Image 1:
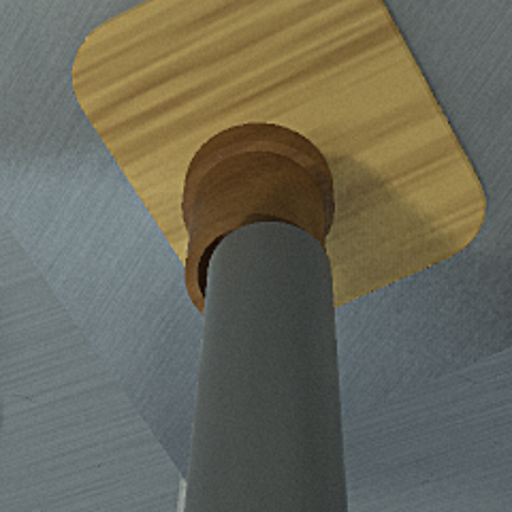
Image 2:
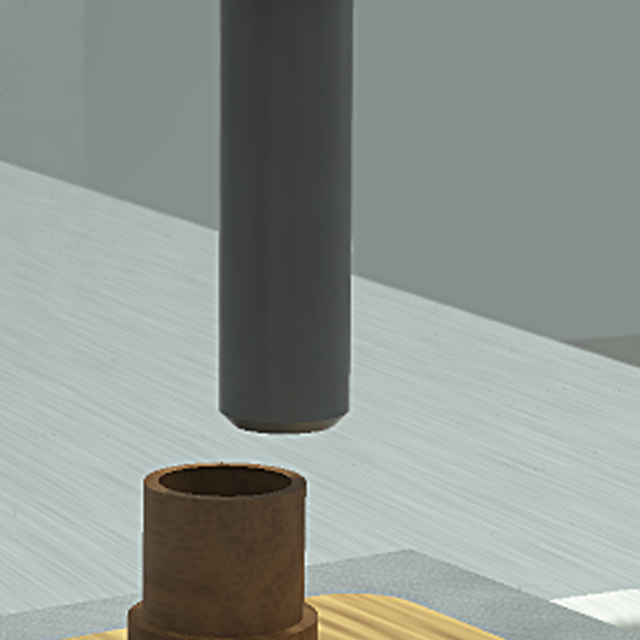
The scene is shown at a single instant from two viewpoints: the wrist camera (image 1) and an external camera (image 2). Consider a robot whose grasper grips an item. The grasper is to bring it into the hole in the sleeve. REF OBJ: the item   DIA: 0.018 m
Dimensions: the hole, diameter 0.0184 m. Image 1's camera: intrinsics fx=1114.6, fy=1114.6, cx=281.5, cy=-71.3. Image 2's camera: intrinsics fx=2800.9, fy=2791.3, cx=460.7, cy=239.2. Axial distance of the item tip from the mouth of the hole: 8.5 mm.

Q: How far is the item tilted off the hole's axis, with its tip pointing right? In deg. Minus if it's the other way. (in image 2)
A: +1
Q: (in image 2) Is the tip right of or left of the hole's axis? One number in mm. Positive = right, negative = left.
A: +7.9
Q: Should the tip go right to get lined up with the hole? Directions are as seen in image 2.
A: No
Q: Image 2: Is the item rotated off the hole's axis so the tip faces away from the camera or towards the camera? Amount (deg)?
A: 0°
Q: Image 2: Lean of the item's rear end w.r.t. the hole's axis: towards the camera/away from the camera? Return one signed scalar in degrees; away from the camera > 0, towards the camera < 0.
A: 0
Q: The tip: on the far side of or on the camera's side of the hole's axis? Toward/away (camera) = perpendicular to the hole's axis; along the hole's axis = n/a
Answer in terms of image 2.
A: Camera's side
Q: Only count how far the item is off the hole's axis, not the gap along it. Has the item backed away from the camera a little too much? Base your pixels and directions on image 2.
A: No
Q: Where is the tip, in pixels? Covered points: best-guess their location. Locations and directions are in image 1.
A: (270, 266)
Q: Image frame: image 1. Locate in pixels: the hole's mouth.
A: (255, 275)
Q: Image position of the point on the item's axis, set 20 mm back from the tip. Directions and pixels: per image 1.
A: (268, 361)
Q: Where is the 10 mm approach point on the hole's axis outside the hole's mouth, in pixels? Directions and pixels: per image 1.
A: (254, 317)
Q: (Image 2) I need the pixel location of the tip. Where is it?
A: (284, 423)
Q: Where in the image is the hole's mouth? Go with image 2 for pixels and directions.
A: (225, 480)
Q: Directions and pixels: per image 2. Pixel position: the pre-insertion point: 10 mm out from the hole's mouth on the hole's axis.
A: (226, 409)
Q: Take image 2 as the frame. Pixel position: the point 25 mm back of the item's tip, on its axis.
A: (285, 243)
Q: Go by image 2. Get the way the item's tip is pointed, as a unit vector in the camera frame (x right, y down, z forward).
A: [-0.01, 0.99, 0.15]
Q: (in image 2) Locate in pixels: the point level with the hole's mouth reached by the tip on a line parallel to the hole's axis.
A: (283, 484)
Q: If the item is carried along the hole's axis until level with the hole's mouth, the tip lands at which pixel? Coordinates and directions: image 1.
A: (270, 232)
